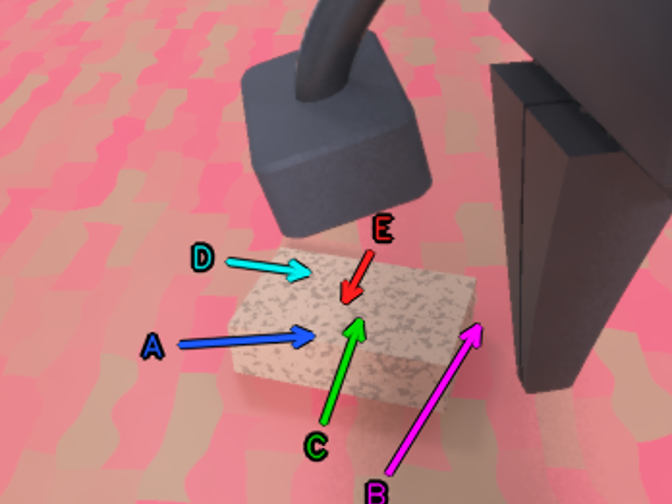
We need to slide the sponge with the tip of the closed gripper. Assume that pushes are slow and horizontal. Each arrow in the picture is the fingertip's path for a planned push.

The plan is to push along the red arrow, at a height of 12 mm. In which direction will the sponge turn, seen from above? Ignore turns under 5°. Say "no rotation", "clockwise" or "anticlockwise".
anticlockwise
